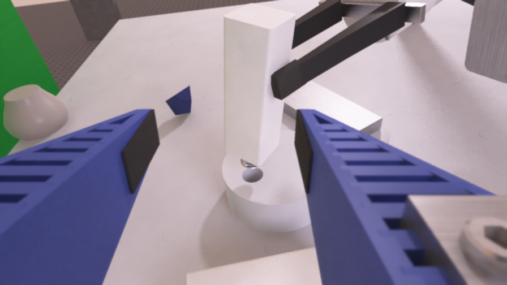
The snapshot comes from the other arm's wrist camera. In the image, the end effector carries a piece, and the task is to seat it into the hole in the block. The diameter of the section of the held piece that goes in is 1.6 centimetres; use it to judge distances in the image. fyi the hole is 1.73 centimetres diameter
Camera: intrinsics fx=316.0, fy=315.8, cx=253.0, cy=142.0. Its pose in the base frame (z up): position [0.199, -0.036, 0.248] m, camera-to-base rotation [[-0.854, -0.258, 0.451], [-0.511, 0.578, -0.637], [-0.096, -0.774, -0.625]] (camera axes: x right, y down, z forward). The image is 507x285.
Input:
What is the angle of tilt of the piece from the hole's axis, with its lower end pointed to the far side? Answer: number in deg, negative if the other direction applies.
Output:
2.2
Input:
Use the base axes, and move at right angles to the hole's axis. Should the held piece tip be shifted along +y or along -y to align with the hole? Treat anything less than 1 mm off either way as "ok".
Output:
ok
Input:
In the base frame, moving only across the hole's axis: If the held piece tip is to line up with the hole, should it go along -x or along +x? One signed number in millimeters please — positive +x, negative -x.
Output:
-0.3
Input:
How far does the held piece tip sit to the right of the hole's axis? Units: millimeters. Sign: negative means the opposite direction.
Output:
-0.2
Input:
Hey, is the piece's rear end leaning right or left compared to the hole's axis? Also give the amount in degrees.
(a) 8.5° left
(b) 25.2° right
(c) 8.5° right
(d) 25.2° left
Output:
c
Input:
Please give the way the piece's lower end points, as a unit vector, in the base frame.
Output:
[0.14, 0.06, -0.99]
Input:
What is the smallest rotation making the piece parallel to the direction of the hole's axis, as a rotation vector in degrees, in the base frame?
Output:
[-3, 8, 0]
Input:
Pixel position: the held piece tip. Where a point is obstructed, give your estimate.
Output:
(250, 162)
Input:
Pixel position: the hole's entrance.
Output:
(252, 174)
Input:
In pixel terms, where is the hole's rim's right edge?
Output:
(263, 173)
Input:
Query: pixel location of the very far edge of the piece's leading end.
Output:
(249, 156)
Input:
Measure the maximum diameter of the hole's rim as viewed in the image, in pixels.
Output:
21
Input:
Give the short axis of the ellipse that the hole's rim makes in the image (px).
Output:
15
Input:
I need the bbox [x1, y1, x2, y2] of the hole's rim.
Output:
[242, 167, 263, 182]
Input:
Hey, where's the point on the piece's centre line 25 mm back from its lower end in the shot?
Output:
(252, 137)
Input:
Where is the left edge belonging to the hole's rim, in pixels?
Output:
(241, 176)
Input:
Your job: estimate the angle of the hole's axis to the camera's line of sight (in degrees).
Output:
45.5
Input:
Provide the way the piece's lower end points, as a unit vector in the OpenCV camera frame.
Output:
[-0.06, 0.76, 0.65]
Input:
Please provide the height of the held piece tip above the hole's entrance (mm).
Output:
13.4
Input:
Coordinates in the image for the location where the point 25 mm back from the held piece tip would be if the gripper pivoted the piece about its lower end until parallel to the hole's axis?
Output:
(247, 137)
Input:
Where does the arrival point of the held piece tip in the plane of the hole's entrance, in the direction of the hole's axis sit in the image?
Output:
(252, 174)
